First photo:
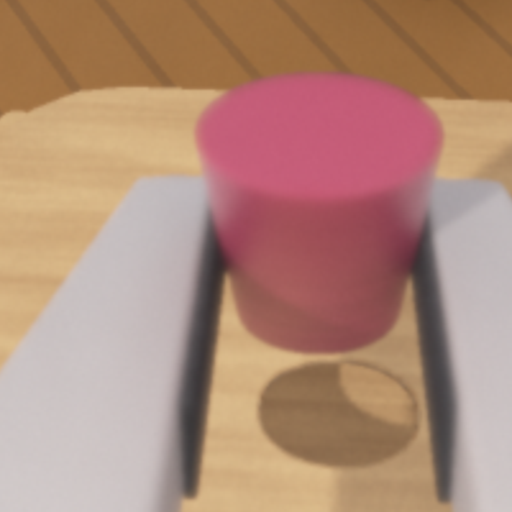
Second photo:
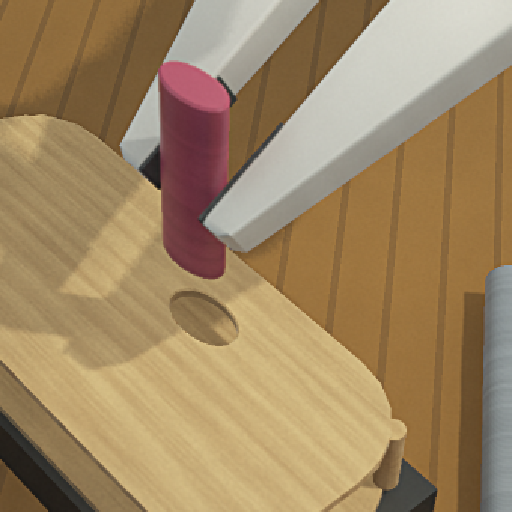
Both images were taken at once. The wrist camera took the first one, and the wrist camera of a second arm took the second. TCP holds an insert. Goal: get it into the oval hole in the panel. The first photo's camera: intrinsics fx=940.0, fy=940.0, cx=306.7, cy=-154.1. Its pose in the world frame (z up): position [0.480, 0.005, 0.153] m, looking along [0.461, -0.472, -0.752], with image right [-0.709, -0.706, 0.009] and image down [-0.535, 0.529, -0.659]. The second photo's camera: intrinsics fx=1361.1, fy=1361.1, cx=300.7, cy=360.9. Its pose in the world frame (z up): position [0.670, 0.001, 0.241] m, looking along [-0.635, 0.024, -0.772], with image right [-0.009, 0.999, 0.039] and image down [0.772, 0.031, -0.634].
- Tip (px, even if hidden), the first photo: [318, 308]
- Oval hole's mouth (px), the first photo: [338, 410]
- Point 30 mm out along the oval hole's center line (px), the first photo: [351, 335]
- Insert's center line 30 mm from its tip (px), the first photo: [318, 189]
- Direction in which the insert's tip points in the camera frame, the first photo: [0.01, 0.65, 0.76]
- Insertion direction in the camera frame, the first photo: [-0.01, 0.66, 0.75]
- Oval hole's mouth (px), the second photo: [203, 316]
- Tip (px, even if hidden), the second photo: [193, 255]
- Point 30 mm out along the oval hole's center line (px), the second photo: [200, 207]
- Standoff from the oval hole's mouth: 22.4 mm
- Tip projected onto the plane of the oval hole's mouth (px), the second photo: [196, 334]
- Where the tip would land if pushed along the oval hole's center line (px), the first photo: [314, 367]
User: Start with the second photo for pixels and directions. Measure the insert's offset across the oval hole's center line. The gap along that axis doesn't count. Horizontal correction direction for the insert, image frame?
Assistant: right
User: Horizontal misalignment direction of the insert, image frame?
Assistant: left
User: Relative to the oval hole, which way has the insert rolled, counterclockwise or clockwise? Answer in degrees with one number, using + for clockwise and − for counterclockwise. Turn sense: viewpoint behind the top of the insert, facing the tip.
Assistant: -1
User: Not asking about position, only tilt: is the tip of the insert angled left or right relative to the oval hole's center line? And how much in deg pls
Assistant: Left, 1 degree
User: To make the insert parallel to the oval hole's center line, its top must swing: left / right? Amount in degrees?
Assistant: Left, 1 degree
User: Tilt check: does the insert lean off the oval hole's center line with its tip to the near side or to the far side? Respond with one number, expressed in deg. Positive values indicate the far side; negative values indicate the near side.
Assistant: 0
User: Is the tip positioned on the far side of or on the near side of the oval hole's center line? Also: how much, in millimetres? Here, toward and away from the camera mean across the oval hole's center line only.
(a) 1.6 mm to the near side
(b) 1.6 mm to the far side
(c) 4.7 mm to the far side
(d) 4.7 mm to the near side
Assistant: d
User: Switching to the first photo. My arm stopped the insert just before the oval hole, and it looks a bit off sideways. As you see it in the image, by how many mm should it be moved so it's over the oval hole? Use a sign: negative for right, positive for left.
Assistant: -2.6 mm
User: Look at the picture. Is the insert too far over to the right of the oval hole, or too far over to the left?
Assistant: left
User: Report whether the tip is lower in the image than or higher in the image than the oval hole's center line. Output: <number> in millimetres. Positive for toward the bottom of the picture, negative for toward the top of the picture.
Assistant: -4.2
